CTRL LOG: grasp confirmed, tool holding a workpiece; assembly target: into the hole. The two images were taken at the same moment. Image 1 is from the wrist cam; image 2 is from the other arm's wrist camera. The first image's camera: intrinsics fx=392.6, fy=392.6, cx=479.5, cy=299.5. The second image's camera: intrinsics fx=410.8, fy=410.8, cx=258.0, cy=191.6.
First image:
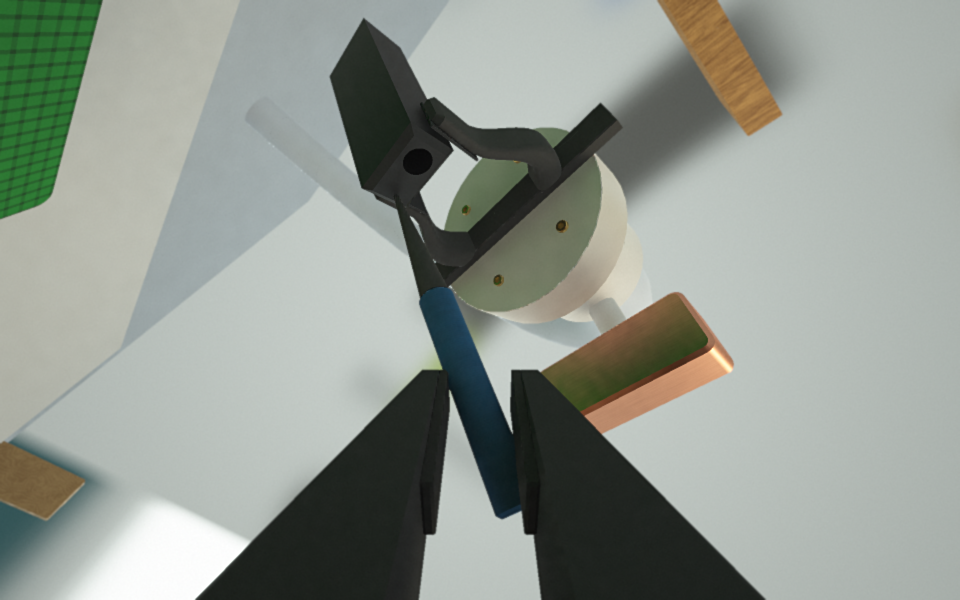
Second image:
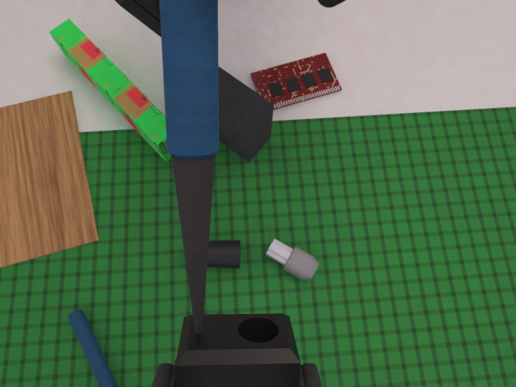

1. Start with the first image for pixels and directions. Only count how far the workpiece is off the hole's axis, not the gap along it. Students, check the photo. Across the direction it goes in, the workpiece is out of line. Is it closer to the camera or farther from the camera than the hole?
Farther

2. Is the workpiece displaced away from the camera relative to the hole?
Yes

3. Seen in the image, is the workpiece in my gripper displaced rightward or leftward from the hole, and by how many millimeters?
Leftward, 9.9 mm

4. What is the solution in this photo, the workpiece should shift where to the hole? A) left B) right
B

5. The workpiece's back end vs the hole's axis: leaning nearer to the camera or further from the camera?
further

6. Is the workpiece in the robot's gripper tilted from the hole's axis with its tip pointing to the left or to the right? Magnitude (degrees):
1° left

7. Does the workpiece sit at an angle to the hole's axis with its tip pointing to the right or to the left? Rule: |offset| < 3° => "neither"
neither
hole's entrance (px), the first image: (417, 162)
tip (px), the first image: (396, 196)
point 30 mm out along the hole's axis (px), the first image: (447, 232)
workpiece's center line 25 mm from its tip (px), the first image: (419, 255)
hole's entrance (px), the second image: (258, 329)
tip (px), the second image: (198, 330)
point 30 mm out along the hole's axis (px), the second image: (262, 201)
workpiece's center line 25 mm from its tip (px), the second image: (195, 225)
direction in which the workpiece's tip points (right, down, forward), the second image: [-0.02, 0.94, 0.33]
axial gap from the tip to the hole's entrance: 0.6 mm
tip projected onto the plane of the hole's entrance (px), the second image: (198, 333)
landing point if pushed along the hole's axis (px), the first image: (395, 194)
